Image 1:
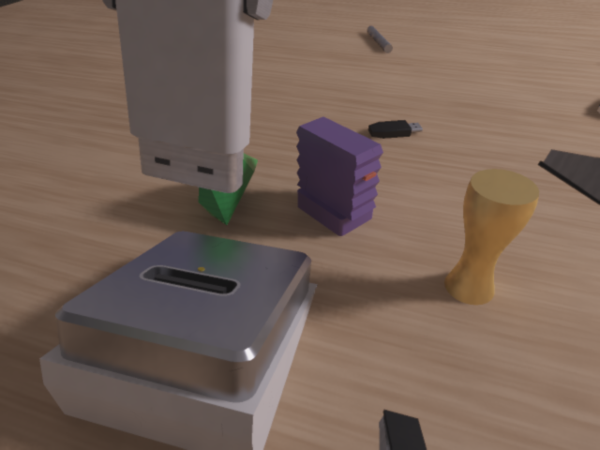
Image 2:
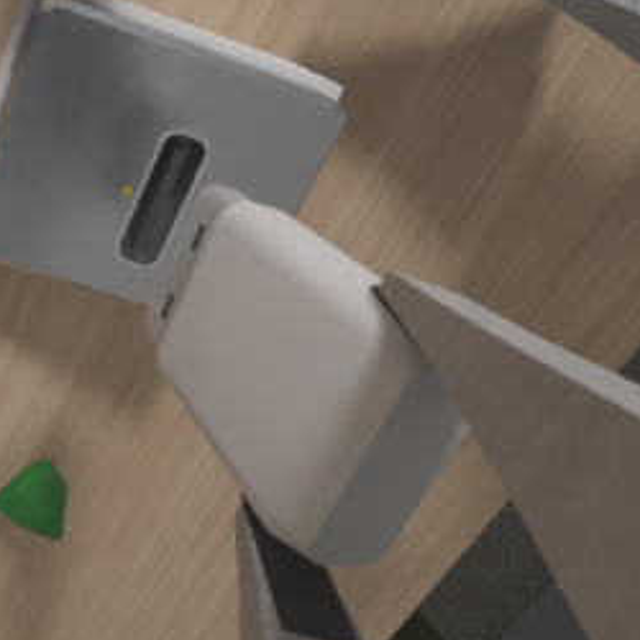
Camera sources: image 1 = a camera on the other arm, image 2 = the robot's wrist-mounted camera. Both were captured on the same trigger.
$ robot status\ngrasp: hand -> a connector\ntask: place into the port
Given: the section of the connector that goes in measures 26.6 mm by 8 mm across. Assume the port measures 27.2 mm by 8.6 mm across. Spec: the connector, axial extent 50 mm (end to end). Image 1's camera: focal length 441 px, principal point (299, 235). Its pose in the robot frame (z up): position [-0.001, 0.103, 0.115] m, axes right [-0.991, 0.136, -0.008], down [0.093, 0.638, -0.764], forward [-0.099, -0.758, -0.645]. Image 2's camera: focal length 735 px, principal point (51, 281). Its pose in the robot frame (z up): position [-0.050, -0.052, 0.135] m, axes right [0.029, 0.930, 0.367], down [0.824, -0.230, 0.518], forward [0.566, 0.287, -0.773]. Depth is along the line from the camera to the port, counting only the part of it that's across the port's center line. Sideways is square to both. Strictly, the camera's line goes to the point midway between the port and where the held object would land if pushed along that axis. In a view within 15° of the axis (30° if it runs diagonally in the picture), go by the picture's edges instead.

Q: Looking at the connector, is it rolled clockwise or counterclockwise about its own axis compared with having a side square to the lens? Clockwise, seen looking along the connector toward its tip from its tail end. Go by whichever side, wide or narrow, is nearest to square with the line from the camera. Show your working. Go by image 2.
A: Across its tip, its midline runs from (159, 335) to (225, 186)
Square to the camera, that would run from (130, 321) to (253, 204)
So it's rolled about 27° counterclockwise
Final answer: Counterclockwise

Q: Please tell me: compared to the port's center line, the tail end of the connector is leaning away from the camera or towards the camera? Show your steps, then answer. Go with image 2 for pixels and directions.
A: If it were straight, the connector would be seen about 29° from end-on
It's seen about 35° from end-on
Its tail end leans 35 - 29 = 6° away from the camera, so its tip points towards the camera
Final answer: Away

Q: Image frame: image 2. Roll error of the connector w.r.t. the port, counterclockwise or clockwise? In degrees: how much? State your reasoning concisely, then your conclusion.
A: Across its tip, its midline runs from (159, 335) to (225, 186)
Matched to the port, that would run from (159, 335) to (225, 186)
So it's rolled about 0°
Final answer: 0 degrees

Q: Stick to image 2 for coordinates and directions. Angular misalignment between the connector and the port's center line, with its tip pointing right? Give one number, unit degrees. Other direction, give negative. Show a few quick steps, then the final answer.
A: Tip at (190, 264)
30 mm back along its center line: (290, 366)
If it were straight, that would be at (246, 370)
The difference has a component of 41.5 px right
At about 8.36 px/mm, that's 41.5 / 8.36 = 5.0 mm
Its tail end leans asin(5.0 / 30) = 10° that way, so its tip points left
Final answer: -10
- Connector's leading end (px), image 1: (191, 178)
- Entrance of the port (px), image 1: (189, 279)
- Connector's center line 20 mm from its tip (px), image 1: (189, 101)
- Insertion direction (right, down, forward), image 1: [-0.08, 0.93, 0.36]
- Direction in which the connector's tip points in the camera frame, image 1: [-0.10, 0.84, 0.53]
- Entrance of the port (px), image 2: (160, 202)
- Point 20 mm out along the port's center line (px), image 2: (182, 243)
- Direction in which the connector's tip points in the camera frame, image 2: [-0.24, -0.44, 0.87]
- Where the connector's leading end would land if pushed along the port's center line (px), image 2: (156, 198)
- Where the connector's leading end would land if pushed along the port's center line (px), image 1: (192, 278)
